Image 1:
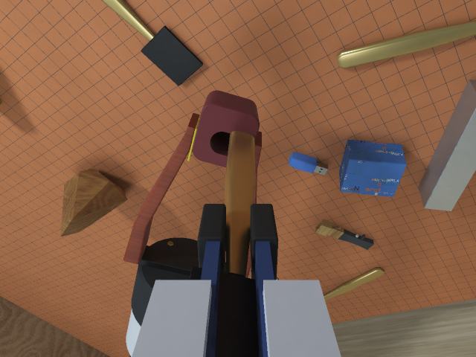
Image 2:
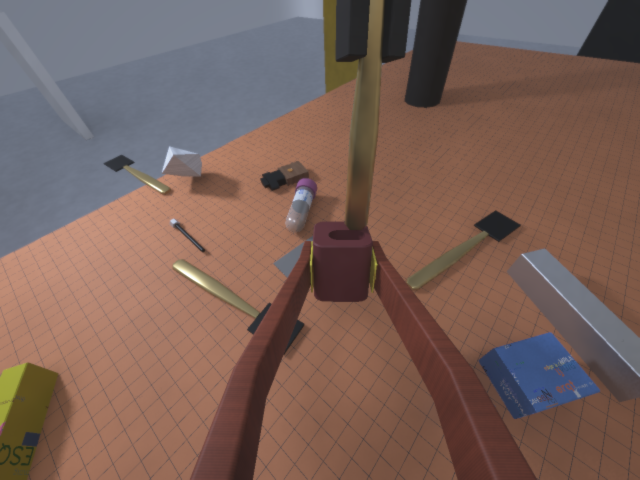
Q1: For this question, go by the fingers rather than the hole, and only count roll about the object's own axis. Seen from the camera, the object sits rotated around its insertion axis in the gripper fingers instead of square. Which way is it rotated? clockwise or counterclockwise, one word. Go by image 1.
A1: clockwise

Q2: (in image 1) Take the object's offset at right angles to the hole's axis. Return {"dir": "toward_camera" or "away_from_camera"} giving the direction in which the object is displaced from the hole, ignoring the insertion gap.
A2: {"dir": "toward_camera"}

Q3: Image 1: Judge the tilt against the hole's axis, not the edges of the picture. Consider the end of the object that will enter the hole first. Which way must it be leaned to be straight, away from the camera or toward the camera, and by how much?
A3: Away from the camera, 7°

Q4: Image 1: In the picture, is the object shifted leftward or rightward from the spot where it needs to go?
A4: It's shifted rightward.
